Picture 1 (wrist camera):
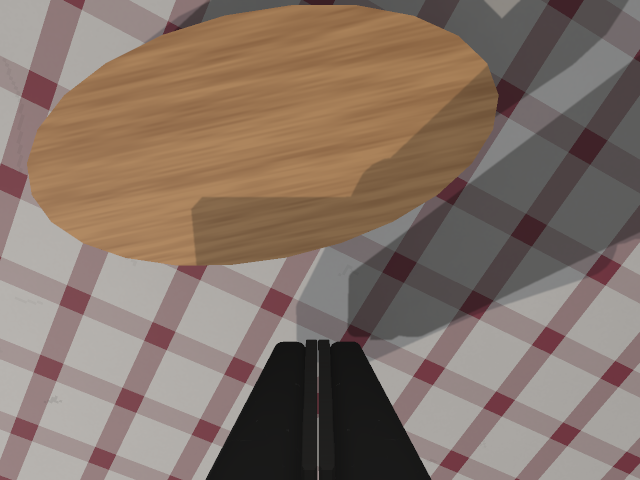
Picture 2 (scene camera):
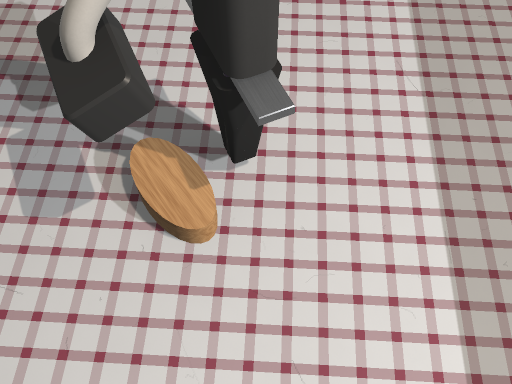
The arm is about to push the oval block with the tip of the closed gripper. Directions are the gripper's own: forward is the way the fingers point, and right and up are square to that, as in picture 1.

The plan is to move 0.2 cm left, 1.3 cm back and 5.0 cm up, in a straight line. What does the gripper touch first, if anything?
The oval block

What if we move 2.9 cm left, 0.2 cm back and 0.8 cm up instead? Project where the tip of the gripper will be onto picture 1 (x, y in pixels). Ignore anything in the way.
(174, 347)
